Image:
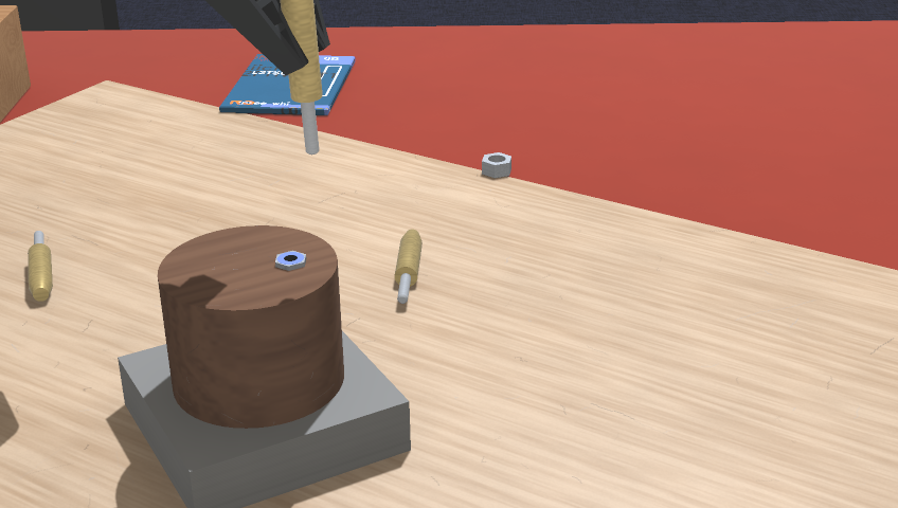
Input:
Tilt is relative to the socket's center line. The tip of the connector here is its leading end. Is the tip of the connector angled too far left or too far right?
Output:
Too far right
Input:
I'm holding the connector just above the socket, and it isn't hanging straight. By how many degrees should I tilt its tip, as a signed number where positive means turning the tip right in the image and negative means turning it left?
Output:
-2°
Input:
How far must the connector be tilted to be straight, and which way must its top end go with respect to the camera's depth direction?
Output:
3 degrees, top end away from the camera
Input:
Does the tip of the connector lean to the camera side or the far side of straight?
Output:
It leans to the far side, by 3°.
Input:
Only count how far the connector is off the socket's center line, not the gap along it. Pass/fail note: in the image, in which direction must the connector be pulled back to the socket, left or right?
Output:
Left
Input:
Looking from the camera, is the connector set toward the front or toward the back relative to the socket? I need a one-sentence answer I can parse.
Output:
It is set toward the front.
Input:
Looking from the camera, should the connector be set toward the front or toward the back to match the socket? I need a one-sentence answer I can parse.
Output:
It should be set toward the back.
